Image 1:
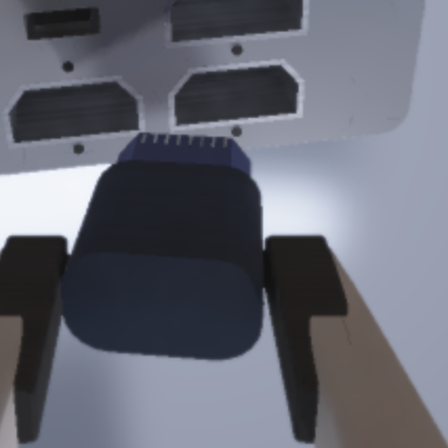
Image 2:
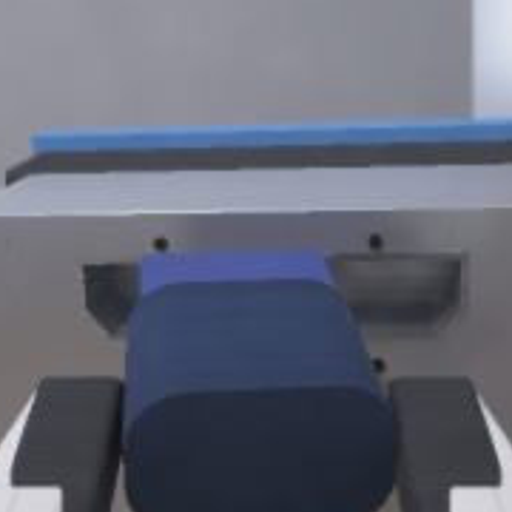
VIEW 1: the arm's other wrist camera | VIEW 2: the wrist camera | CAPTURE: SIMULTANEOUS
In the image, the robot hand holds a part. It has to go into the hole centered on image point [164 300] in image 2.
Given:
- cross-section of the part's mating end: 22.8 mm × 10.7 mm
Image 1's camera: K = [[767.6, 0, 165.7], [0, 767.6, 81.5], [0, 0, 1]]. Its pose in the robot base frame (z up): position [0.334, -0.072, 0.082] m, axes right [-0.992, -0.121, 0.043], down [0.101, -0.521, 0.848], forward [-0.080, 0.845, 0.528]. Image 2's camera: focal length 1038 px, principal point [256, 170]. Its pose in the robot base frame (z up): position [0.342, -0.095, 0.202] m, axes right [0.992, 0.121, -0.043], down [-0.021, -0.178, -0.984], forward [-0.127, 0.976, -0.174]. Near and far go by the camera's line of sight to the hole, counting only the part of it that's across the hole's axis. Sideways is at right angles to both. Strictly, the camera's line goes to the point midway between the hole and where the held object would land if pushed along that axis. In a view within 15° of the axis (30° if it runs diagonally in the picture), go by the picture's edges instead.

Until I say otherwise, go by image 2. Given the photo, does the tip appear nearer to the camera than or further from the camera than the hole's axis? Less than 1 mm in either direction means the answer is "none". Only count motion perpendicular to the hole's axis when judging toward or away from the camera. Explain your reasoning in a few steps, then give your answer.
Image 2: tip at [230, 289], hole at [164, 300]
Image 1: tip at [184, 161], hole at [236, 94]
Let g be the gap along the axis, d the offset away from image 2's camera, and s the offset to the right in image 2
s ≈ 6.9 mm
In image 2 it looks -6.0 mm out along the axis: 0.36 g + 0.93 d - 0.06 s = -6.0
In image 1 it looks 7.8 mm out along the axis: 0.57 g - 0.53 d - 0.63 s = 7.8
Solving: g = 11.6 mm, d = -10.5 mm
Final answer: Nearer
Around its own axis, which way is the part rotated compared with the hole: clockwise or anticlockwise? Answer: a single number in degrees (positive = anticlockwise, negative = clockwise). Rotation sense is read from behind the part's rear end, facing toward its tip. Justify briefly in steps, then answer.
Across its tip, its midline runs from [141, 292] to [318, 286]
Matched to the hole, that would run from [141, 297] to [318, 282]
So it's rolled about 3° clockwise
Final answer: -3
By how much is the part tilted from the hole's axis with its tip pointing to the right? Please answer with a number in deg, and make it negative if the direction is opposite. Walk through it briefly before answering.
Tip at [230, 289]
30 mm back along its center line: [254, 416]
If it were straight, that would be at [187, 376]
The difference has a component of 78.4 px to the right
At about 9.93 px/mm, that's 78.4 / 9.93 = 7.9 mm
Its rear end leans asin(7.9 / 30) = 15° that way, so its tip points to the left
Final answer: -15
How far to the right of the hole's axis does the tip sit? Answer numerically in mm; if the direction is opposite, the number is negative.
6.9
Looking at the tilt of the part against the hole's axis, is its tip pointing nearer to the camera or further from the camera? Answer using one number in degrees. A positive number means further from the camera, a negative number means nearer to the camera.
-1
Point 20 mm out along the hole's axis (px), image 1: [261, 160]
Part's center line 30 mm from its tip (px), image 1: [167, 268]
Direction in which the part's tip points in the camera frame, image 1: [0.10, -0.39, 0.91]
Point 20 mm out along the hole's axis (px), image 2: [130, 349]
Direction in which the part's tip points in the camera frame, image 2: [-0.10, -0.32, 0.94]
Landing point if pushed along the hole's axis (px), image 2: [242, 265]
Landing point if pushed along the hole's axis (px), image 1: [176, 123]
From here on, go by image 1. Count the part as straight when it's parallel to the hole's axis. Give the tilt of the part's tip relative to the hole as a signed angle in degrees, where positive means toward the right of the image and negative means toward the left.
+10°
